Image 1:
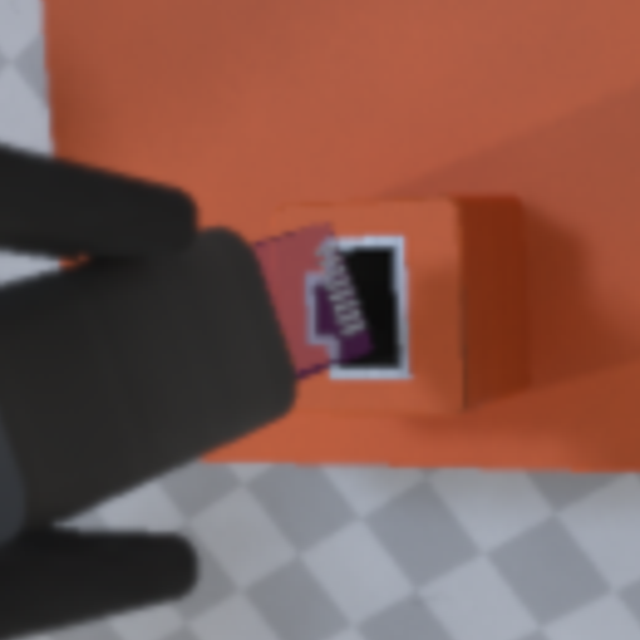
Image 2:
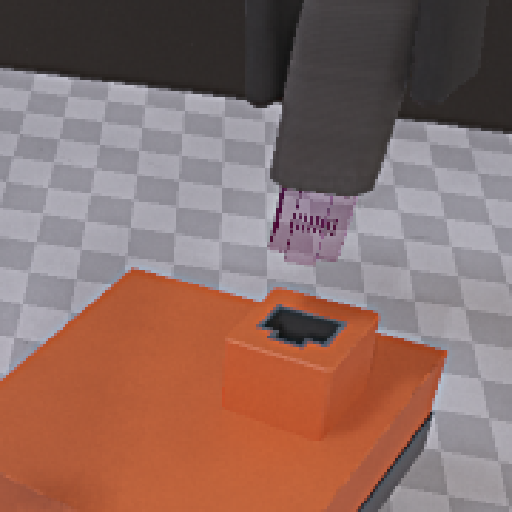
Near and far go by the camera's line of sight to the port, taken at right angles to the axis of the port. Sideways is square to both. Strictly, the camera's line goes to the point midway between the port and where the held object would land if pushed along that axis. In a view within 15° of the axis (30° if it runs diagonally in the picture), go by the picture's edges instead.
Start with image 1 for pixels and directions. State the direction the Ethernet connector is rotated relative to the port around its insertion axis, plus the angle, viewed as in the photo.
counterclockwise, 14.2°
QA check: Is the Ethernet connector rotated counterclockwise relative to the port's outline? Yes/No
Yes
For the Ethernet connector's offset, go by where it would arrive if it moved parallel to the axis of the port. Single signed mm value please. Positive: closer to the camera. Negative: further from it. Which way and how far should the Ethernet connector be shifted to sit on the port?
-3.3
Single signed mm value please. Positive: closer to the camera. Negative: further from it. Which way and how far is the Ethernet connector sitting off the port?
3.3
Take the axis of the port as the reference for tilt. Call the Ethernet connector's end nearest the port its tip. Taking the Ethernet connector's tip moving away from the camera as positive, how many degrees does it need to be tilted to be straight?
5.8°
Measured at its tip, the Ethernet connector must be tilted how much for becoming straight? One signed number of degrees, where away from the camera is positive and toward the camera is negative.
+5.8°
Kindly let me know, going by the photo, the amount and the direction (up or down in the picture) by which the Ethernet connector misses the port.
Up, 1.9 mm
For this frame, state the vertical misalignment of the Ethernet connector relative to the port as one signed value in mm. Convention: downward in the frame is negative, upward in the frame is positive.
+1.9 mm
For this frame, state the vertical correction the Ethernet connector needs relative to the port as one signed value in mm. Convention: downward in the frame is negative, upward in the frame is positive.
-1.9 mm
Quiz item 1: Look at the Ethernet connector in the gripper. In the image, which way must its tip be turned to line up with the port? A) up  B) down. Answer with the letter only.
B
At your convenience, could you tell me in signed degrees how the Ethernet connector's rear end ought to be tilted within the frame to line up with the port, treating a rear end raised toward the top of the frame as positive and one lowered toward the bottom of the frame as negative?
+7.1°
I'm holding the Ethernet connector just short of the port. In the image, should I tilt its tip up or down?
Down
